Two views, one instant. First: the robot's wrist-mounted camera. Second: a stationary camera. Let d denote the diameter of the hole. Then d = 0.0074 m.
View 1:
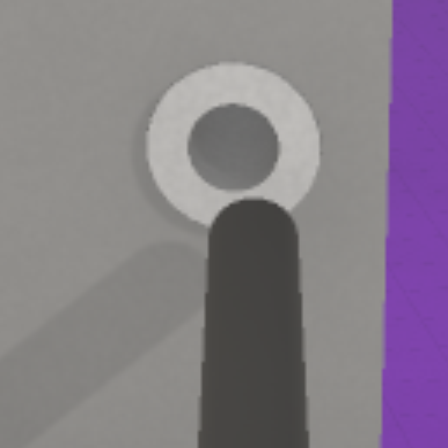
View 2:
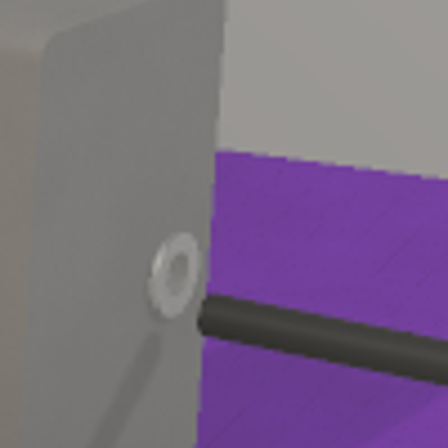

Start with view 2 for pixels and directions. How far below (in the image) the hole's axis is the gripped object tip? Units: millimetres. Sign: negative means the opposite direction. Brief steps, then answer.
Tip at (207, 314), hole at (177, 274)
Gap along the axis ≈ 4.9 mm
Pushed straight in, it lands at (181, 308)
Its miss has a component of 32.3 px toward the bottom of the picture
Scale that way ≈ 6.19 px/mm
Offset = 32.3 / 6.19 = 5.2 mm
So: +5.2
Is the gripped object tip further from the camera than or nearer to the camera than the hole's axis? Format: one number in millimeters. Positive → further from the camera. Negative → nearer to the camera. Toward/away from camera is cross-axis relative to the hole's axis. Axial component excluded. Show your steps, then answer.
View 2: tip at (207, 314), hole at (177, 274)
View 1: tip at (253, 240), hole at (233, 148)
Let g be the gap along the axis, d the offset away from view 2's camera, and s the offset downward in view 2
s ≈ 5.2 mm
In view 2 it looks 6.0 mm out along the axis: 0.89 g + 0.45 d = 6.0
In view 1 it looks 2.8 mm across the axis (right is positive): 0.99 d - 0.16 s = 2.8
Solving: g = 4.9 mm, d = 3.7 mm
So: +3.7
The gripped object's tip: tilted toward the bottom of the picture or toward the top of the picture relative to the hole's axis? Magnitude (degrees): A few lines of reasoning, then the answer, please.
Tip at (207, 314)
30 mm back along its center line: (378, 349)
If it were straight, that would be at (375, 351)
The difference has a component of 2.5 px toward the top of the picture
At about 6.34 px/mm, that's 2.5 / 6.34 = 0.4 mm
Its back end leans asin(0.4 / 30) = 1° that way, so its tip points toward the bottom of the picture
So: 1° down
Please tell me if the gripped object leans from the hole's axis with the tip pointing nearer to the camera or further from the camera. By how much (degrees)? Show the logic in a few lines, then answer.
If it were straight, the gripped object would be seen about 64° from end-on
It's seen about 66° from end-on
Its back end leans 66 - 64 = 2° further from the camera, so its tip points nearer to the camera
So: 2° nearer
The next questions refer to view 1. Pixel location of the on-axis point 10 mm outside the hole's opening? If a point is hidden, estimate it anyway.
(226, 187)
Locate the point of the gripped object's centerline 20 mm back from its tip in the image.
(253, 333)
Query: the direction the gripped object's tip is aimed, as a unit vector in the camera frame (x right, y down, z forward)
[0.00, -0.44, 0.90]
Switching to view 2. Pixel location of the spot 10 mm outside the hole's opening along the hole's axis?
(232, 286)
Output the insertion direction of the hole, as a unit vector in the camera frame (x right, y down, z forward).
[-0.82, -0.21, 0.52]
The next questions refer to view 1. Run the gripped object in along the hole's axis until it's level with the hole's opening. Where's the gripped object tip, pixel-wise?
(256, 220)
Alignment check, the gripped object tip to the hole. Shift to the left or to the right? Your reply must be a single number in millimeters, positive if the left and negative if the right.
+2.7
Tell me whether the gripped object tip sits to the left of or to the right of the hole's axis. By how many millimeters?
2.7 mm right
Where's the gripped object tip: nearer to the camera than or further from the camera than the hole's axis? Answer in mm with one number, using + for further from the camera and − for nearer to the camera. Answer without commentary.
+5.8
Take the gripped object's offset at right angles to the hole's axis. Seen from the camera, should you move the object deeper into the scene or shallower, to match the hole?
Shallower
